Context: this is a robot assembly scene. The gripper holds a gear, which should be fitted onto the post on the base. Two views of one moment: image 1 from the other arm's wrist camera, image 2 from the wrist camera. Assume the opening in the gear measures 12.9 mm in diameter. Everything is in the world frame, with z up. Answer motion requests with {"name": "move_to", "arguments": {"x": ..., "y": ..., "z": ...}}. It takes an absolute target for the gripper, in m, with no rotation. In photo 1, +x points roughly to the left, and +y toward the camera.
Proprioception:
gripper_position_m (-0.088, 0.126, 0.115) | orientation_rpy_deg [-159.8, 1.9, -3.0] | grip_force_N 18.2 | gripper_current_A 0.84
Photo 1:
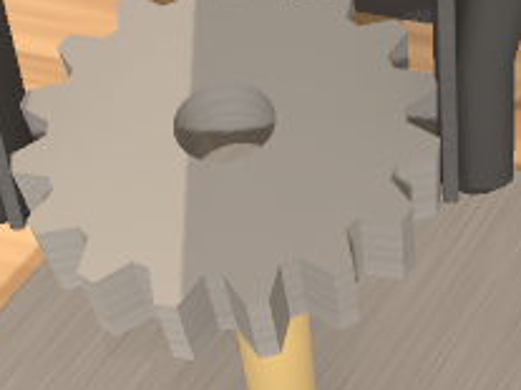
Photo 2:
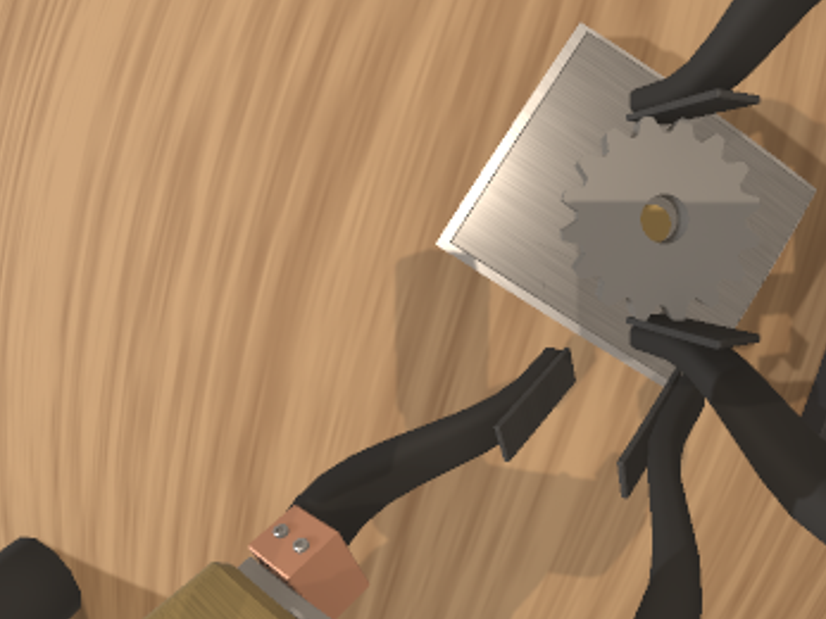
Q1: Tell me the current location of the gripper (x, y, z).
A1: (-0.088, 0.126, 0.115)
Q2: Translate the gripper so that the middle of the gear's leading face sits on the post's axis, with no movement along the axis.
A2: {"name": "move_to", "arguments": {"x": -0.090, "y": 0.126, "z": 0.115}}
